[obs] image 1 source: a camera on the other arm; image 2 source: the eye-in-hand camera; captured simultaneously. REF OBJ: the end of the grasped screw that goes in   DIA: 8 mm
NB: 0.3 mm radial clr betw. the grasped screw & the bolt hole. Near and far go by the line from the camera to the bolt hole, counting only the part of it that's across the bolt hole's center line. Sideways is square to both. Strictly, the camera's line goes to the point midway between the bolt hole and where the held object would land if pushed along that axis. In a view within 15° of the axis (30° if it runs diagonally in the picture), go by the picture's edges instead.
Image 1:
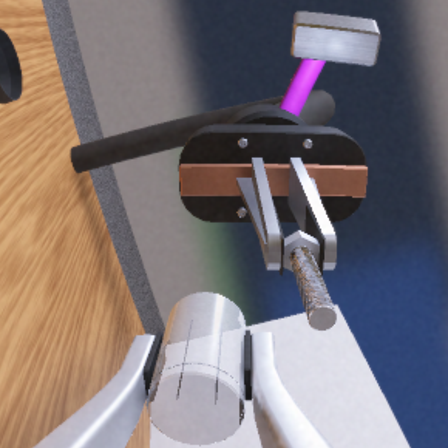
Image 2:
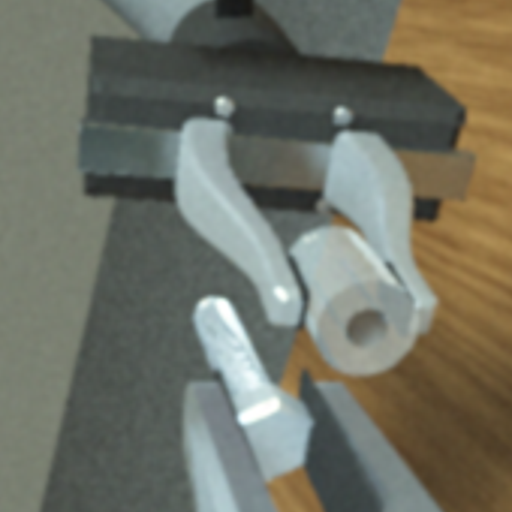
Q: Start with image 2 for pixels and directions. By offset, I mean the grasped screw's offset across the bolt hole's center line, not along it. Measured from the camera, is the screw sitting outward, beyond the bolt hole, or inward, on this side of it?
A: Inward
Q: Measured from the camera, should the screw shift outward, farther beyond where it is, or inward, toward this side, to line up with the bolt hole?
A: Outward
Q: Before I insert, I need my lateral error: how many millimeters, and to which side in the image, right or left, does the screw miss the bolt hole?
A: 25 mm, left
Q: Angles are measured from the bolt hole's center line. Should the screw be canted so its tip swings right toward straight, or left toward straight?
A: Right
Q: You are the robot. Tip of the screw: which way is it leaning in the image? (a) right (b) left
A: b
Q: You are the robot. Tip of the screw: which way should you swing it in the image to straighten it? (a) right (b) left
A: a
